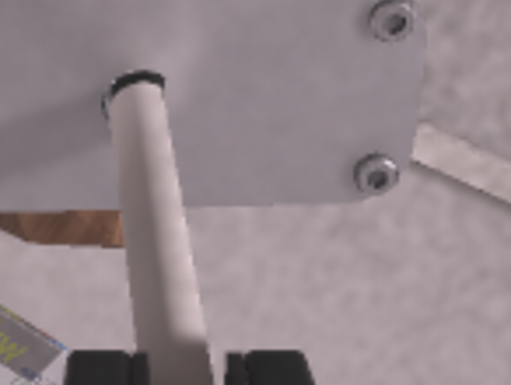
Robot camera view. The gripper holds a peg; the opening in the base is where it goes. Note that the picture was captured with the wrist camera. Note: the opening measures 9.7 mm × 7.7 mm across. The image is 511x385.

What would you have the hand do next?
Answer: It's lined up and straight, so push it straight in.
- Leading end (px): x=142, y=110
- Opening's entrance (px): x=140, y=103
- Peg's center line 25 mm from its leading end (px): x=158, y=220
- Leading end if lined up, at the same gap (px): x=141, y=110
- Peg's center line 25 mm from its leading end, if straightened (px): x=158, y=220
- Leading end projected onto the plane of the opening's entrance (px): x=140, y=103
